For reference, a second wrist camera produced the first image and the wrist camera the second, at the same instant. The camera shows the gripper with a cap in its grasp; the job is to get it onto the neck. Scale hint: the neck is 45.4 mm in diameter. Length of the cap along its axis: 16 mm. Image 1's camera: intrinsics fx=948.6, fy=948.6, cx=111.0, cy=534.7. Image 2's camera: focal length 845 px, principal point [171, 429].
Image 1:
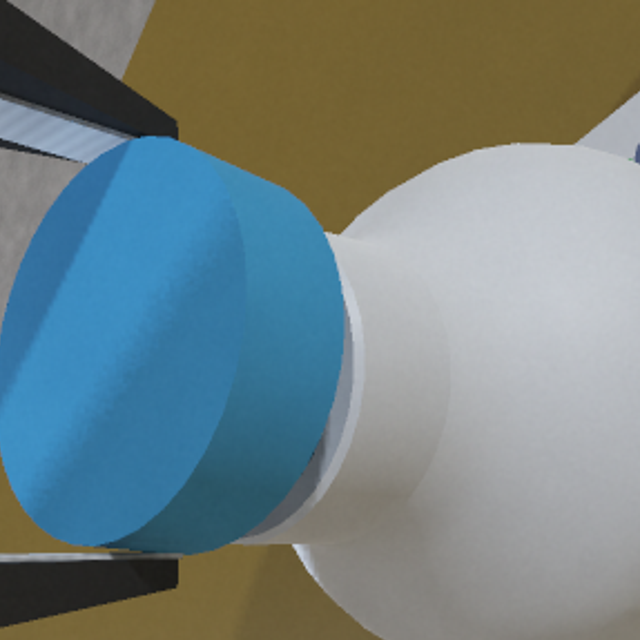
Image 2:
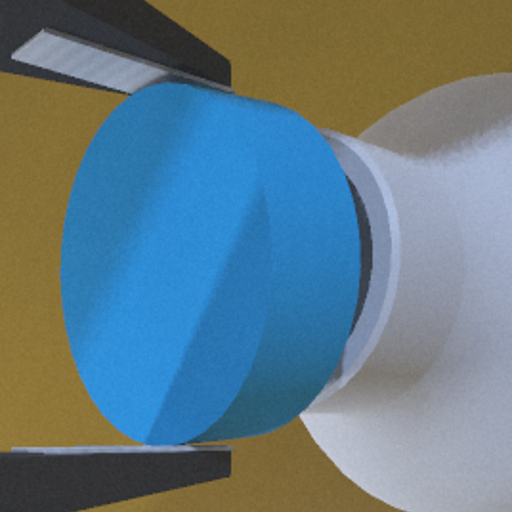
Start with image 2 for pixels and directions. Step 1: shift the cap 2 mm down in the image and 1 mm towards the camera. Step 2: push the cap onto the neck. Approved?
Not yet. That move goes the wrong way. Tilt the cap's tail end 5.5° up in the image and 2.2° towards the camera, pivoting on its leading end. Shift the cap 2 mm up in the image and 1 mm towards the camera. Then push it straight on.
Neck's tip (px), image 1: [235, 384]
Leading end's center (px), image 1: [195, 369]
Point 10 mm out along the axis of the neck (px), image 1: [179, 378]
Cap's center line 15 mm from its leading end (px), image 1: [108, 346]
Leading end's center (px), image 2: [234, 274]
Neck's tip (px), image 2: [276, 271]
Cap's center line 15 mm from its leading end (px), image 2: [156, 271]
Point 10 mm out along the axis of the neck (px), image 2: [231, 263]
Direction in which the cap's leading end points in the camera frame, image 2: [0.80, -0.08, 0.60]
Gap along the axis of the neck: 8 mm
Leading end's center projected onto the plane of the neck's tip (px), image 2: [270, 280]
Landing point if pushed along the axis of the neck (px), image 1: [241, 374]
